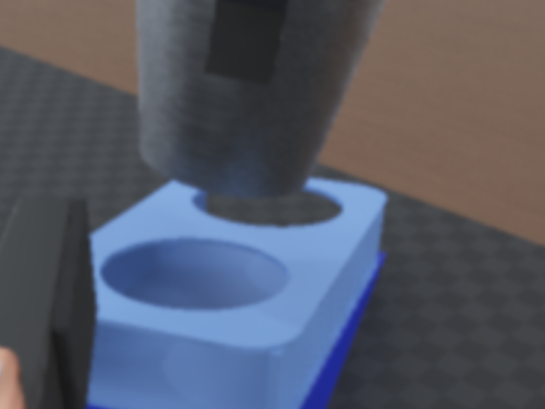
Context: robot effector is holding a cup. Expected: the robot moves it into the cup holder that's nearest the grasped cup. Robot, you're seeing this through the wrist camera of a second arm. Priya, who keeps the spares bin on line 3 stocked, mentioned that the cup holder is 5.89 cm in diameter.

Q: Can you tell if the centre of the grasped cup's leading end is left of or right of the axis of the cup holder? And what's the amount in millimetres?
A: right, 7.9 mm

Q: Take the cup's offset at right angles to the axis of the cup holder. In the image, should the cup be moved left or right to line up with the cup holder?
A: Left

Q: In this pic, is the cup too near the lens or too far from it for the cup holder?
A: Too far

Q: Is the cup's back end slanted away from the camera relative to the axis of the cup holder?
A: no

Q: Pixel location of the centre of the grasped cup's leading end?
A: (225, 162)

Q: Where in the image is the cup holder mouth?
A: (194, 270)

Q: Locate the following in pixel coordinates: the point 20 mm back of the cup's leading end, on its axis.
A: (237, 97)

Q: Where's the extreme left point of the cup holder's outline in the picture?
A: (100, 266)

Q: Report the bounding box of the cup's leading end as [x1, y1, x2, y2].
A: [140, 131, 308, 198]

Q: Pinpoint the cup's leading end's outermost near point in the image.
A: (223, 195)

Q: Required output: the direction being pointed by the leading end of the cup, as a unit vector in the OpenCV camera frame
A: [-0.16, 0.85, 0.51]

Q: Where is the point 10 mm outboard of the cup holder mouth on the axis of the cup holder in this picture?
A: (195, 240)

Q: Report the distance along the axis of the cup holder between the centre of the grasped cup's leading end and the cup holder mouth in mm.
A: 33.4 mm

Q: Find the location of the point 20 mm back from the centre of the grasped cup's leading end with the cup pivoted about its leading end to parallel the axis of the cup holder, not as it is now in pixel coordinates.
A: (228, 94)

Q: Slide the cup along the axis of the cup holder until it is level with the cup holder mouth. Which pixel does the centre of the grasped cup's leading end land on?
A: (219, 265)
